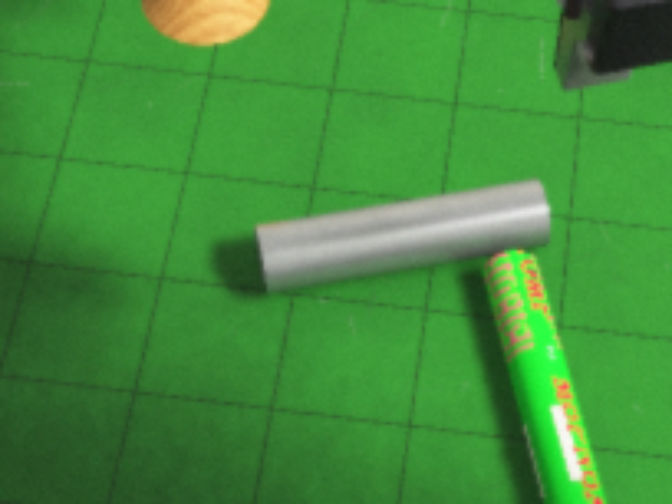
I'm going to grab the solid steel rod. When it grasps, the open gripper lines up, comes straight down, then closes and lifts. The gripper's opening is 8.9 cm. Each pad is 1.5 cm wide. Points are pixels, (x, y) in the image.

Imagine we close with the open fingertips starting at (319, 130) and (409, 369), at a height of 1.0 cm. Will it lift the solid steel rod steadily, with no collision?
Yes.
